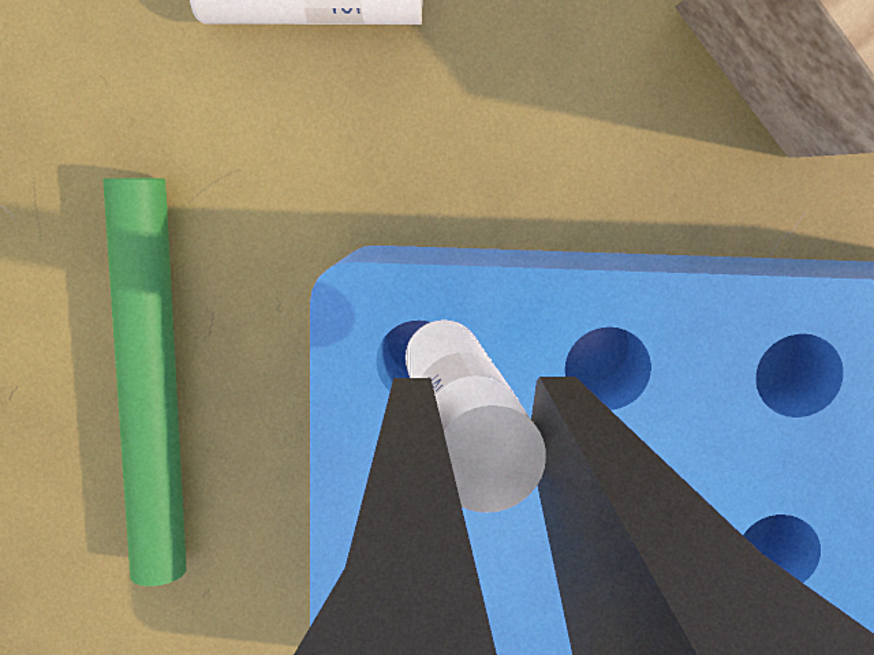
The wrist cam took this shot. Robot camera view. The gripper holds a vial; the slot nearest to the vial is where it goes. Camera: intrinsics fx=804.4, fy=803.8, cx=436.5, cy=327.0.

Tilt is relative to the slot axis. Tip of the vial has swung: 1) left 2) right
1

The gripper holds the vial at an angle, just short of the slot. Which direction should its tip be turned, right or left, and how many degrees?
Right, 8 degrees

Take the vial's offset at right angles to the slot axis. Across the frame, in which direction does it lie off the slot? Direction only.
right

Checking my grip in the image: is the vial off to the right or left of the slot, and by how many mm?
Right, 4.8 mm

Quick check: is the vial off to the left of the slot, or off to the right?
It's off to the right.

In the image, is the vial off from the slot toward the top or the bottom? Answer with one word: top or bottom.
top

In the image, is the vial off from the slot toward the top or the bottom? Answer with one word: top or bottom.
top

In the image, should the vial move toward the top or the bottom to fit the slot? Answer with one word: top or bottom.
bottom
